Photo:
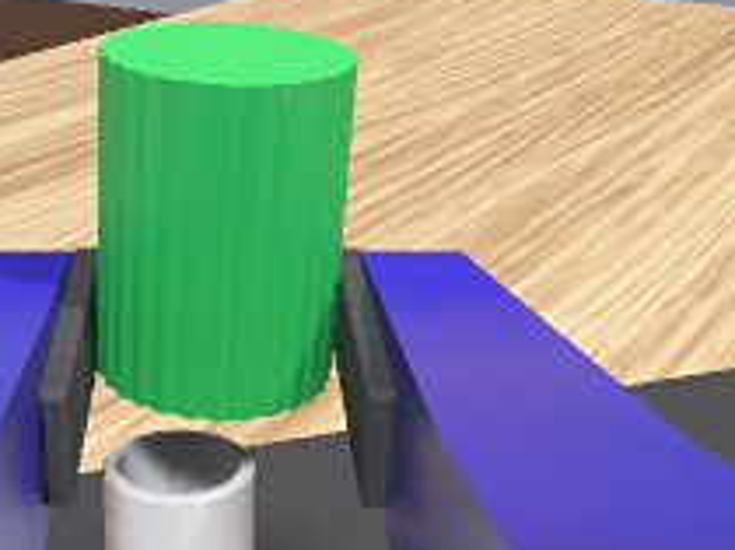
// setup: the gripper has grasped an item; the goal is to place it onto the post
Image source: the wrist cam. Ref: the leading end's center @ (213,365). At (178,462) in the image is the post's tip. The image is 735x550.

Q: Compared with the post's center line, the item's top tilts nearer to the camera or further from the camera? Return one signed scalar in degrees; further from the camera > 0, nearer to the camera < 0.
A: -2
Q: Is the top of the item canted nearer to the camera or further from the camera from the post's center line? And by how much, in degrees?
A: 2 deg nearer
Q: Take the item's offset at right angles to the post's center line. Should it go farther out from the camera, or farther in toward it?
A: Farther in toward the camera, 2.2 mm.
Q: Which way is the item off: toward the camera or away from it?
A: Away from the camera, 2.2 mm.
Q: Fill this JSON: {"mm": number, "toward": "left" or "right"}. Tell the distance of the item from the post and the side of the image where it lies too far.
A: {"mm": 2.6, "toward": "right"}
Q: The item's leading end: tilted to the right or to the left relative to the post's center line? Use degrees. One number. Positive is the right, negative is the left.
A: -2
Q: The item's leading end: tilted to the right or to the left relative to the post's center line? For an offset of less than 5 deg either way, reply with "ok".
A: ok
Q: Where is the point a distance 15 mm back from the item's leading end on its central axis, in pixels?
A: (223,162)
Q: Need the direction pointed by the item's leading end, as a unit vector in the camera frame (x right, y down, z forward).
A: [-0.04, 0.90, 0.43]
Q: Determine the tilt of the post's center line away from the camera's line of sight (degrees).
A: 62
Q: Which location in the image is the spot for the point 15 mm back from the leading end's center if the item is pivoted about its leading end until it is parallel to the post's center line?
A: (213,160)
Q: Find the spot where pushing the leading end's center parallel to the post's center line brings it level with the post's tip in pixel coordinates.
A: (214,448)
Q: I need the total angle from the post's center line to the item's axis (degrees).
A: 3
